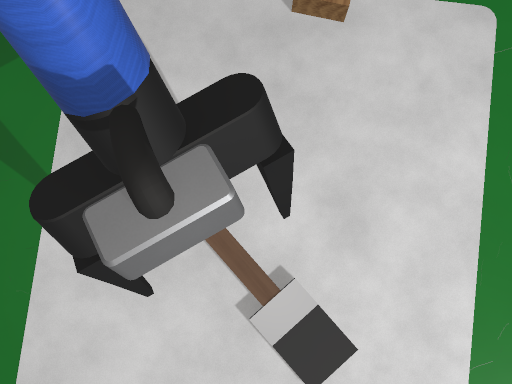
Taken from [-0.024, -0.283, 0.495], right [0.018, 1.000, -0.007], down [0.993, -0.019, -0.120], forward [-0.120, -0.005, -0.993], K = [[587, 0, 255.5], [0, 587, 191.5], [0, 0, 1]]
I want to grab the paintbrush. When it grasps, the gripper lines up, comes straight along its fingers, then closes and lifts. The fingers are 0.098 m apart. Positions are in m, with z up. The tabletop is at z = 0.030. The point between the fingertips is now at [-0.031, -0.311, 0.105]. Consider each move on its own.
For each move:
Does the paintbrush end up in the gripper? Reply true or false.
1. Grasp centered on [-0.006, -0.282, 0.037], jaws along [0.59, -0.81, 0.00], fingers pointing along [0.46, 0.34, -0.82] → true
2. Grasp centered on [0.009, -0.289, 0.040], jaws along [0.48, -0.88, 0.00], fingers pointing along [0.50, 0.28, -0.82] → true
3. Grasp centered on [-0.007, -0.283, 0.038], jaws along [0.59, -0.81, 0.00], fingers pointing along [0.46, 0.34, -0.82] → true
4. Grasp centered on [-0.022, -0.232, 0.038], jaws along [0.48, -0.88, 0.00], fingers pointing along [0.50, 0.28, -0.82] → false
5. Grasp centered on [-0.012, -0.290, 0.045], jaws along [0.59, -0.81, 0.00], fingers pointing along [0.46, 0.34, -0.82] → false
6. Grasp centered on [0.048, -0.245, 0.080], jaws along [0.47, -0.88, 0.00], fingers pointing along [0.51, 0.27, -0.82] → false
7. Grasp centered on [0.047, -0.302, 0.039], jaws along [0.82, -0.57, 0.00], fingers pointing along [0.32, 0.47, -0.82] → false
